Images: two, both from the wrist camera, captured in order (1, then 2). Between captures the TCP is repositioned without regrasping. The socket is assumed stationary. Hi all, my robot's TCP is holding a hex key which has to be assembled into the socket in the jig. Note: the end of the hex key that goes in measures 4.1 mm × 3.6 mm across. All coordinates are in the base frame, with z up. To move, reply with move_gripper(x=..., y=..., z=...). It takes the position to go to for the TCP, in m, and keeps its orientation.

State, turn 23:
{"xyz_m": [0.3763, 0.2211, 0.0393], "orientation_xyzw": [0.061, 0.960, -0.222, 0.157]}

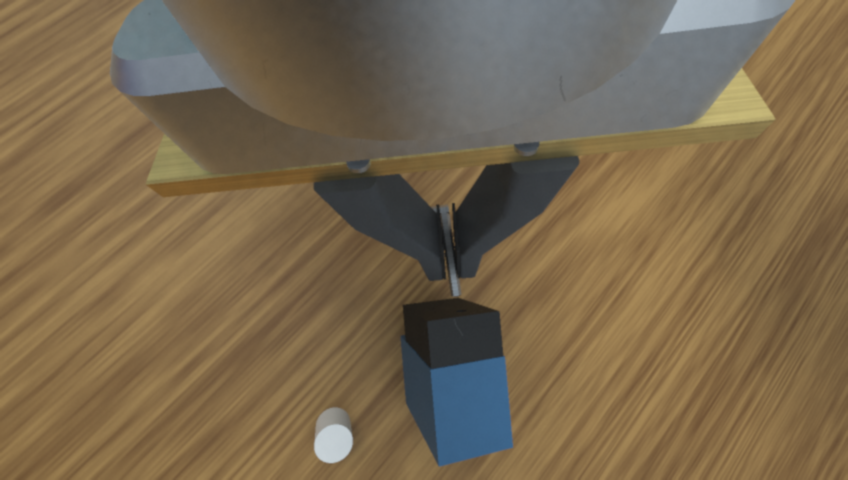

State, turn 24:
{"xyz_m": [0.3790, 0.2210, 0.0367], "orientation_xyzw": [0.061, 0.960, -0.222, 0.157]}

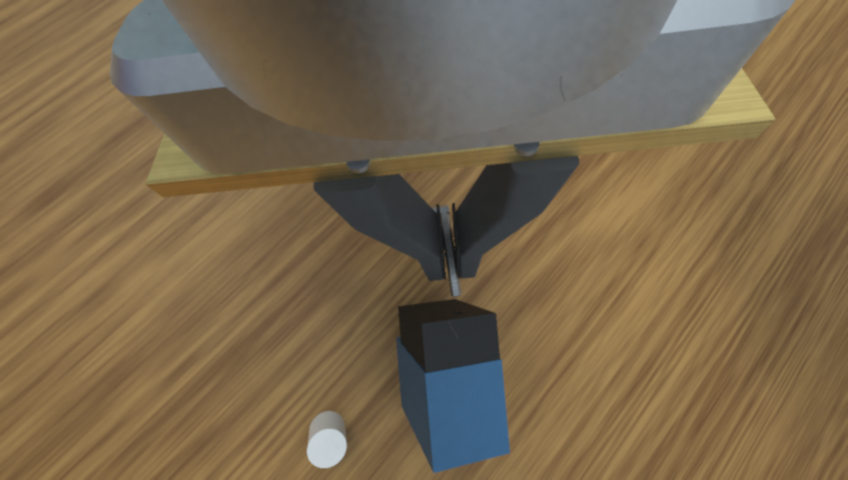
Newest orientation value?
[0.061, 0.960, -0.222, 0.157]
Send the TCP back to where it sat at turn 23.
move_gripper(x=0.3763, y=0.2211, z=0.0393)
